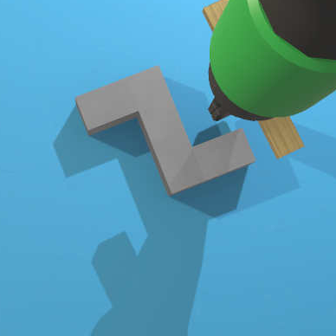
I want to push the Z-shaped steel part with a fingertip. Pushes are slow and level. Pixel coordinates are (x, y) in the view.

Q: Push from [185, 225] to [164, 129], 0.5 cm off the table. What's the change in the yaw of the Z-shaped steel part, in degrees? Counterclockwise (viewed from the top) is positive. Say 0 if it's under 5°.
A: 0

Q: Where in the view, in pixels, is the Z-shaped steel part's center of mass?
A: [163, 131]

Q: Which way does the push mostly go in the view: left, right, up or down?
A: up
